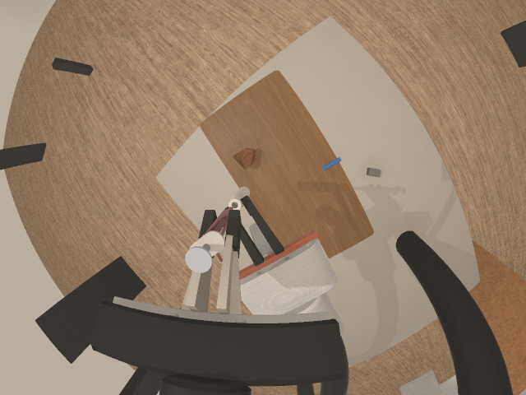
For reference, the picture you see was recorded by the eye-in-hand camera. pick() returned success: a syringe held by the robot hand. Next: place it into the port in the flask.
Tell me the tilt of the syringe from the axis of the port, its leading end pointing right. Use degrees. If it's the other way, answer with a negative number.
-1

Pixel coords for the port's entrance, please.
(234, 205)

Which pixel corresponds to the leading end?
(230, 209)

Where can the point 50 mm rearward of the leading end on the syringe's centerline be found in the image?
(222, 222)

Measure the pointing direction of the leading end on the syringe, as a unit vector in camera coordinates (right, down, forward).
[-0.03, -0.12, 0.99]

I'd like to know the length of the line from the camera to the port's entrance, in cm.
21.2 cm

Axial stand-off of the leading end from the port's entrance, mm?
Can't tell exactly from nearly end-on: probably 15 to 37 mm. A look from the side would settle it.

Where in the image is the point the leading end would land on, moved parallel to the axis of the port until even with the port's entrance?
(233, 205)
